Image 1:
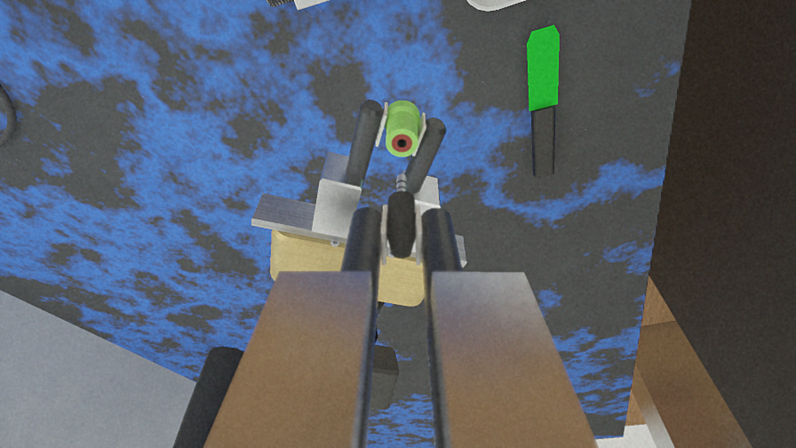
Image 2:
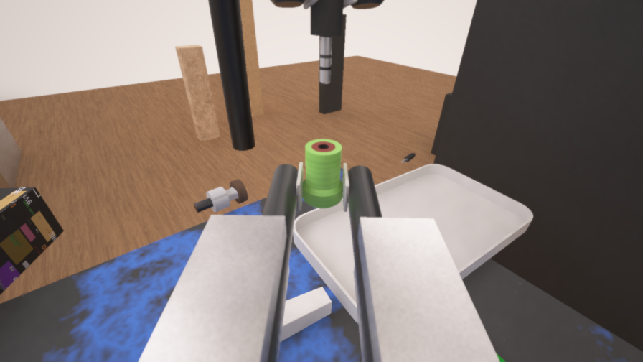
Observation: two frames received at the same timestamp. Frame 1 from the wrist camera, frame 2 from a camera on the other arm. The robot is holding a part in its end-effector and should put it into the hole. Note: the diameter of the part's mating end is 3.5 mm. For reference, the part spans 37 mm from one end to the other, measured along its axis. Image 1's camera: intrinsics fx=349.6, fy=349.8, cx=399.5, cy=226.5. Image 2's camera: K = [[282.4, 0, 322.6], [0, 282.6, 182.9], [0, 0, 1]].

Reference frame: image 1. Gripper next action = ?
It's lined up and straight, so guide it straight in.
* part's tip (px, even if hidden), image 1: [401, 176]
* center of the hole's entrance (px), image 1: [401, 143]
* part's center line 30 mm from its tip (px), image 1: [401, 234]
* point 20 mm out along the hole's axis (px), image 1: [401, 171]
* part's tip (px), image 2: [324, 83]
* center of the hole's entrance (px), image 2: [323, 146]
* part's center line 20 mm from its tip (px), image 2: [326, 11]
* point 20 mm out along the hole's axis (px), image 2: [324, 92]
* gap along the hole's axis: 23 mm
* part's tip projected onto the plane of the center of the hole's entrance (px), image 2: [323, 146]
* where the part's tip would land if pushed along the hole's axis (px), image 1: [401, 143]
